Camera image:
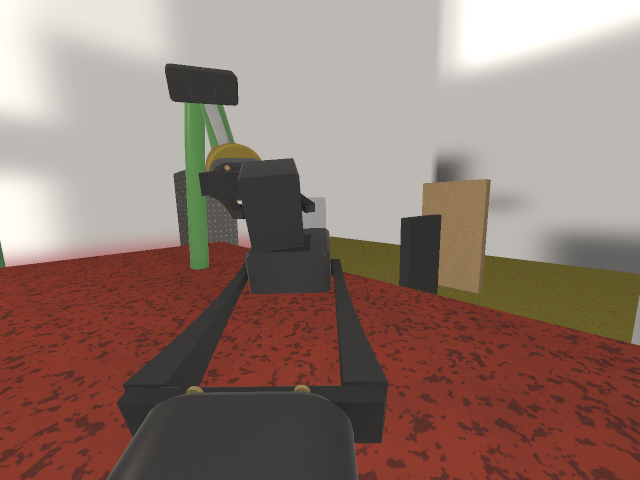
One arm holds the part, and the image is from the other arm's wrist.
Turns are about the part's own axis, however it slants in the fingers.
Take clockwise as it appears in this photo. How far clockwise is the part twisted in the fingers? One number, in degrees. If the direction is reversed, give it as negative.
14
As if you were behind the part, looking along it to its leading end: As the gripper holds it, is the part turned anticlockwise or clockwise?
Clockwise
